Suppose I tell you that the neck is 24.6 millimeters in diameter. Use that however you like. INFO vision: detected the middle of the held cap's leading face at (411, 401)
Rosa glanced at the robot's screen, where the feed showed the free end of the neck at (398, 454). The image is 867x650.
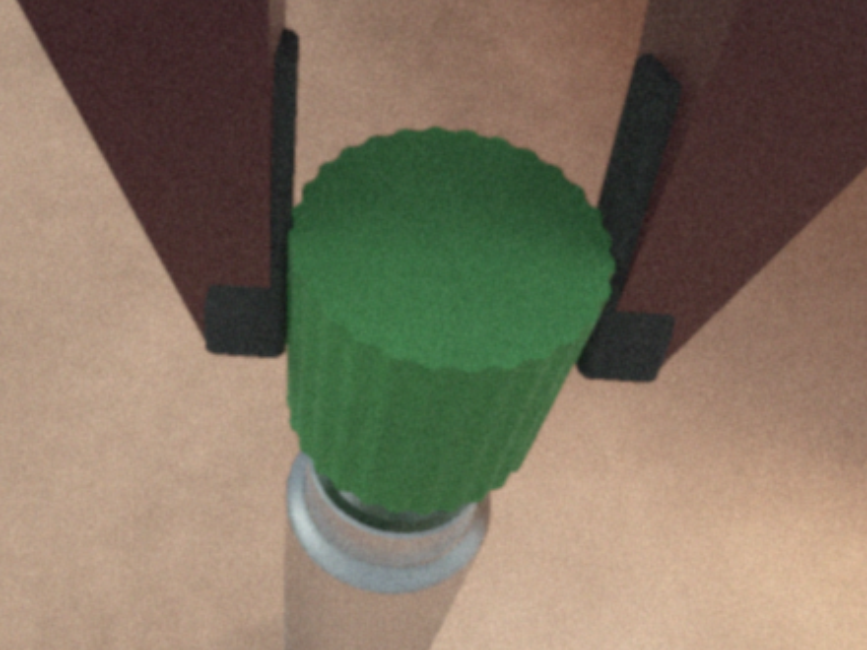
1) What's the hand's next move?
It's lined up and straight, so guide it straight on.
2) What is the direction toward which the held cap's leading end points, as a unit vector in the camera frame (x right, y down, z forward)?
[-0.05, 0.50, 0.86]
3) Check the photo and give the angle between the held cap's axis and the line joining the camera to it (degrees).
34
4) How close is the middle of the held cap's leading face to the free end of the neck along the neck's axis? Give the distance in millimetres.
14 mm
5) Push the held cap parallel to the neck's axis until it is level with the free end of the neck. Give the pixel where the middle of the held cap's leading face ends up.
(398, 455)
